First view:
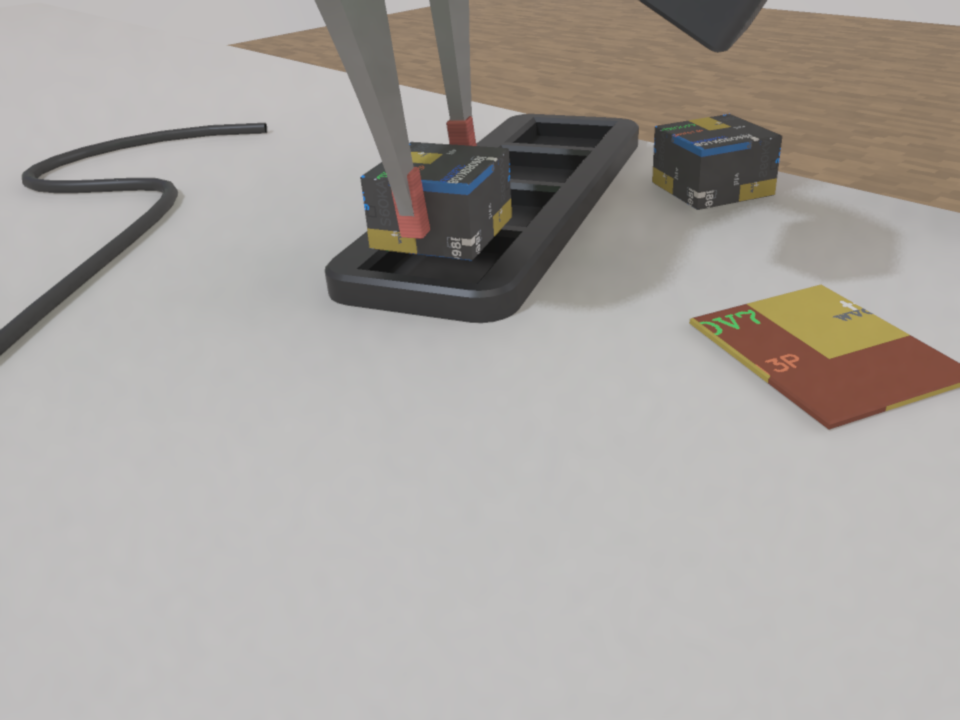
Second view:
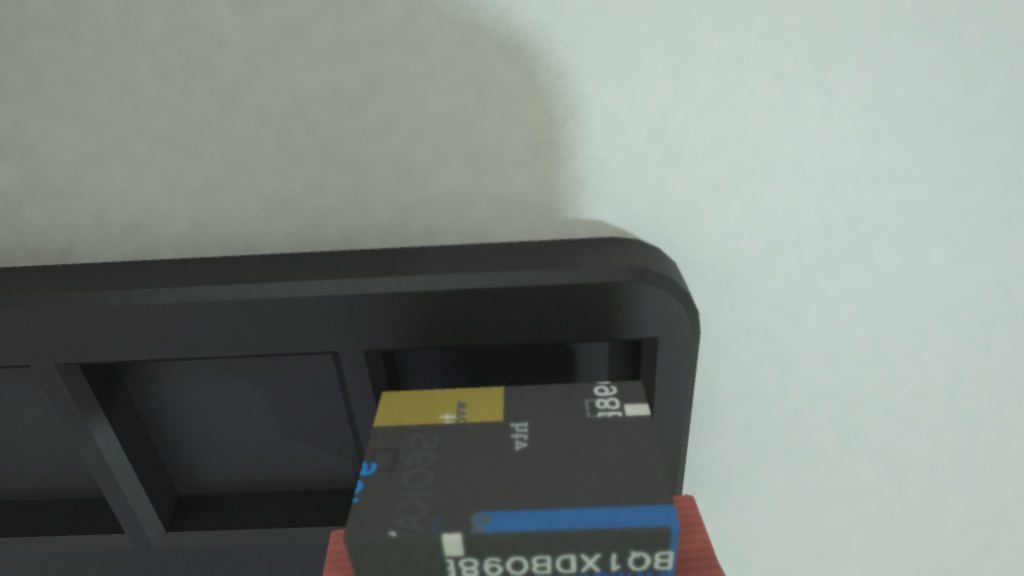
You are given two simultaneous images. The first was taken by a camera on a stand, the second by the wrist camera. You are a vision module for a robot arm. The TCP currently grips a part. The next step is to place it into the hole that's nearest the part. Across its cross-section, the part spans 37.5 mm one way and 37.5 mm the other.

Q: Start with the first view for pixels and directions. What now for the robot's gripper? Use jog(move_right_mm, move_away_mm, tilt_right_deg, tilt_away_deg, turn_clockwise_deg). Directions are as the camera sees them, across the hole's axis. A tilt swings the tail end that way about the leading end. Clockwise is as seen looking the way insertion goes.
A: jog(-0.7, 0.4, 0, 0, 0)
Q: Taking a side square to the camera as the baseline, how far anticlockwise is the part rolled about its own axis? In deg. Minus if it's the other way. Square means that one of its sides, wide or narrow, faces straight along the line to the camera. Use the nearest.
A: -26
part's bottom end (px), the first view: (442, 233)
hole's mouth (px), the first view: (442, 249)
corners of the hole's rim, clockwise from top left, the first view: (364, 267), (415, 222), (516, 232), (474, 280)
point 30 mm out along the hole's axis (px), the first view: (434, 166)
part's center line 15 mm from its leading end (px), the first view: (439, 192)
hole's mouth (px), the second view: (517, 450)
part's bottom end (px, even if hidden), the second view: (518, 475)
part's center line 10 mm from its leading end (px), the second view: (518, 527)
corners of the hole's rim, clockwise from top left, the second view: (378, 359), (644, 348), (634, 525), (415, 532)
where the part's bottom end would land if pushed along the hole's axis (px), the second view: (518, 446)
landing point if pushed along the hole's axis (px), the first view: (444, 249)
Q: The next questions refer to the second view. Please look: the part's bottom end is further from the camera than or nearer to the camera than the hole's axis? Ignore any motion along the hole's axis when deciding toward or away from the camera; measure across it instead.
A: nearer
